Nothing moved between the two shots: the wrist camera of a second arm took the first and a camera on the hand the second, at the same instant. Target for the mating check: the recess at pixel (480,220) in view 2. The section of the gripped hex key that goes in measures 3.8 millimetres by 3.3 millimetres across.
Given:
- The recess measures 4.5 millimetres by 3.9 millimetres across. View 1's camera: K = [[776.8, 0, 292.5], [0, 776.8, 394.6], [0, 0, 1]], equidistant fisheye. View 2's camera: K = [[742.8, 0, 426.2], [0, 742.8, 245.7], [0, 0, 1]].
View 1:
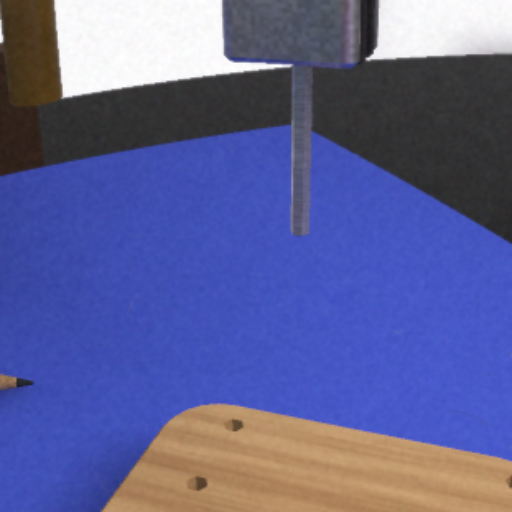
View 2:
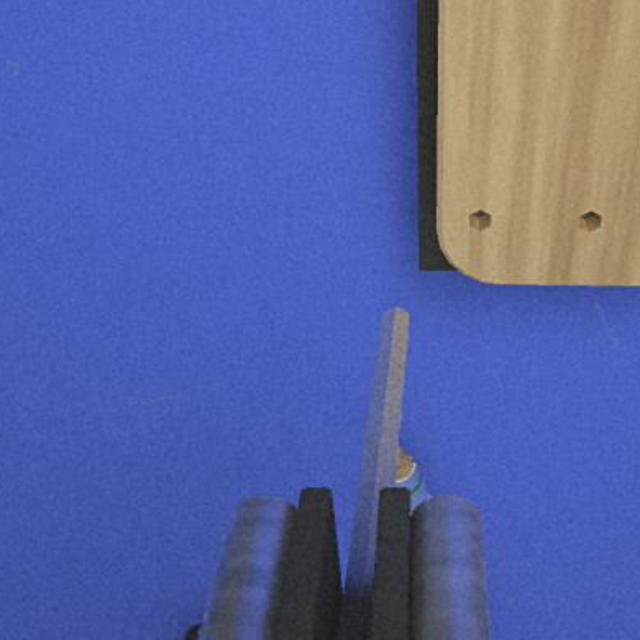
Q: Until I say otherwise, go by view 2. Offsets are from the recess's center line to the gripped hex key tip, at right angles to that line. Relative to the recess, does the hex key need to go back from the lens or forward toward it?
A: Back from the lens, 11 mm.
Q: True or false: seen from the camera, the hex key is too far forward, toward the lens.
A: True
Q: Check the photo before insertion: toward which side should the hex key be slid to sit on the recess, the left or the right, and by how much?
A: The right, 12 mm
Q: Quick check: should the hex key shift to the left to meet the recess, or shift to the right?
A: It should shift to the right.
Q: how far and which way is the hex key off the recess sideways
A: 12 mm left
